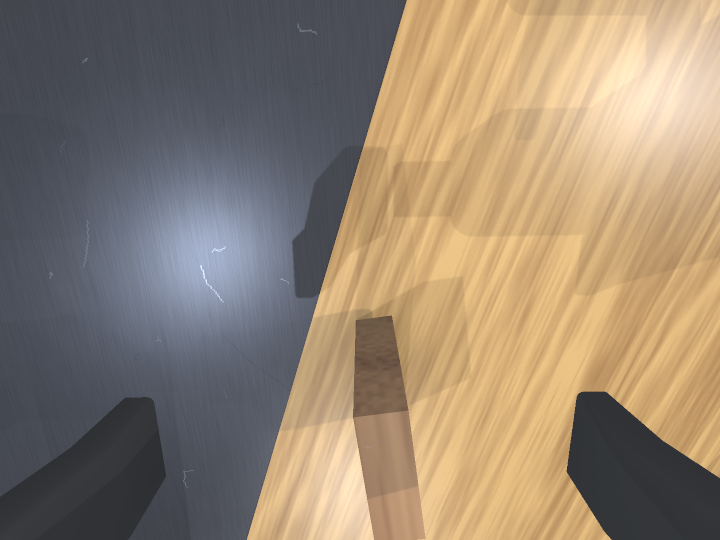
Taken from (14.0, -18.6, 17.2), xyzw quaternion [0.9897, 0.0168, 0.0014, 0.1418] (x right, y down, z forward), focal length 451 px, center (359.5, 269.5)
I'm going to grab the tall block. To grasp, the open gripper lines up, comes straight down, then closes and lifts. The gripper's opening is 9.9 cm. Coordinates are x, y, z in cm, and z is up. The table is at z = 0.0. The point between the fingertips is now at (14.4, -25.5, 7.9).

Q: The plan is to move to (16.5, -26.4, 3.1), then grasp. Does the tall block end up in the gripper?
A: Yes

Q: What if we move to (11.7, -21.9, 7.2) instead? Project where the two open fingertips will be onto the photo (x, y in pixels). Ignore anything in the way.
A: (45, 289) and (470, 283)

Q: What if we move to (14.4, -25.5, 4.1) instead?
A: (210, 364) and (518, 360)
